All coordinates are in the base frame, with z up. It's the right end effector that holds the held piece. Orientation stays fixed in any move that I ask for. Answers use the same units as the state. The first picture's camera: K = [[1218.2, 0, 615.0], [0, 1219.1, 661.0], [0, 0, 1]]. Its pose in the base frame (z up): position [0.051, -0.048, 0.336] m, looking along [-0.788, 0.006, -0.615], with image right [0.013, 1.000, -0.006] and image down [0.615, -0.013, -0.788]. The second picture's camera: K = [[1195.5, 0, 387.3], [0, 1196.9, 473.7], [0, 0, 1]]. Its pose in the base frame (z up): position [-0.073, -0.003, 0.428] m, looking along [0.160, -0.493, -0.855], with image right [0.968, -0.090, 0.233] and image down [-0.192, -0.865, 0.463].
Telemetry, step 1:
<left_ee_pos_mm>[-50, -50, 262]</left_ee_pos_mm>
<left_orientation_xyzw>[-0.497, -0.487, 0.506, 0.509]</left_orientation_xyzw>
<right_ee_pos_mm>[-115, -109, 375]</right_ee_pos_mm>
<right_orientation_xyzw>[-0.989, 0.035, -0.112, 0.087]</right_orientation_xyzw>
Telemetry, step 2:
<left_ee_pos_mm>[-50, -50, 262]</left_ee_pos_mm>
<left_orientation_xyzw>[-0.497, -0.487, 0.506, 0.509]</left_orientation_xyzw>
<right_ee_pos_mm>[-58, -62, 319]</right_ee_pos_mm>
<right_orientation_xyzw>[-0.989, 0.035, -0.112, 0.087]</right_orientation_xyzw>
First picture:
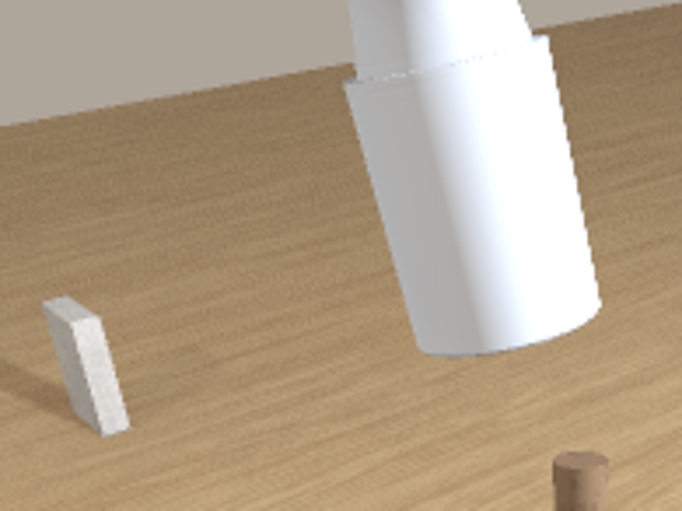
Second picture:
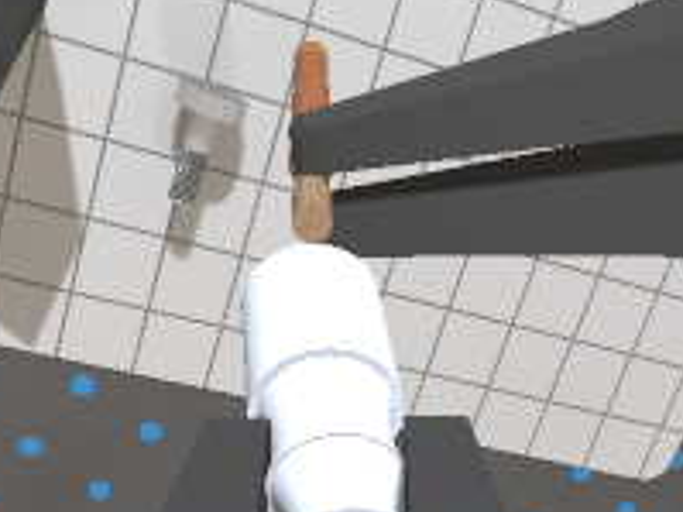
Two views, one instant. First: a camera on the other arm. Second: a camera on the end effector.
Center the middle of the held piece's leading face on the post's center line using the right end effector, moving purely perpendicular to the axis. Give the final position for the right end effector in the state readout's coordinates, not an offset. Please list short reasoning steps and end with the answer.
Now at [-58, -62, 319]
Move by [1, 6, 0]
x: -58 + 1 = -57
y: -62 + 6 = -56
z: 319 + 0 = 319
=> [-57, -56, 319]
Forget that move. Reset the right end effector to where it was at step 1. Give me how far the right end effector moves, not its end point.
[-57, -47, 56]
